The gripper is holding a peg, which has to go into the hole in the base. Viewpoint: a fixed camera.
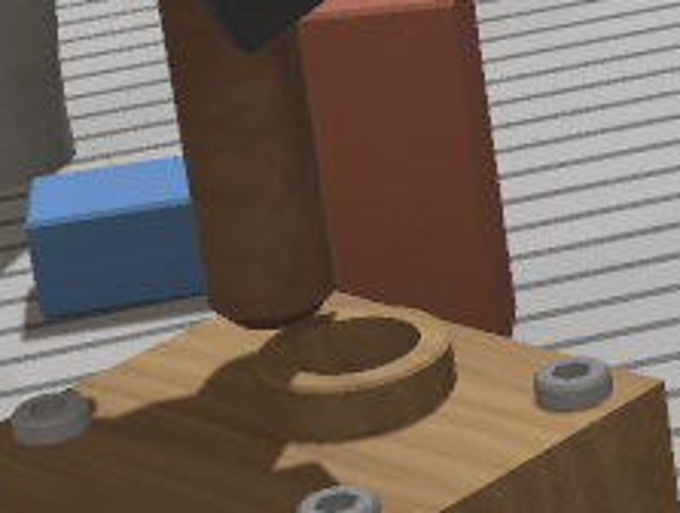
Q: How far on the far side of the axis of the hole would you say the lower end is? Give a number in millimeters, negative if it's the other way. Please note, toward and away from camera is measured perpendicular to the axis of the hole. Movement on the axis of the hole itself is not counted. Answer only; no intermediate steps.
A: 9.8
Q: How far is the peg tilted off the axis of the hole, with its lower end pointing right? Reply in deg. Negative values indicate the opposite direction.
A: 0
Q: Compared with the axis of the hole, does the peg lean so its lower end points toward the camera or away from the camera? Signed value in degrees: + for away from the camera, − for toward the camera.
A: 1
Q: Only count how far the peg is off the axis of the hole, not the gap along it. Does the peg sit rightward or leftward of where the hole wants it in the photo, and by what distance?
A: Leftward, 6.1 mm
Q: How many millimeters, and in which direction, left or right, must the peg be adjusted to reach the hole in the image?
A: 6.1 mm, right
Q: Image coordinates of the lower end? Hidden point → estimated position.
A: (275, 311)
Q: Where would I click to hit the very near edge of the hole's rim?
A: (356, 372)
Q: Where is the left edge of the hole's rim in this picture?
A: (282, 357)
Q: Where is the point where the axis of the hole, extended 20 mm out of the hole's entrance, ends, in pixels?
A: (317, 130)
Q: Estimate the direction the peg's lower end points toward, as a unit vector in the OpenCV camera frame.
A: [0.10, 0.94, 0.34]
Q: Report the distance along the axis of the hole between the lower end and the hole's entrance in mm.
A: 0.2 mm
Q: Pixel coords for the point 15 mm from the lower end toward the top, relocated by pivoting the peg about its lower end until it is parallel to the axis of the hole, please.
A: (250, 155)
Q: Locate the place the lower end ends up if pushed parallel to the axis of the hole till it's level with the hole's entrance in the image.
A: (276, 314)
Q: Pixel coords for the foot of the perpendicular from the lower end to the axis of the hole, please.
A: (351, 342)
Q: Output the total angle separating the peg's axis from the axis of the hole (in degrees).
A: 1
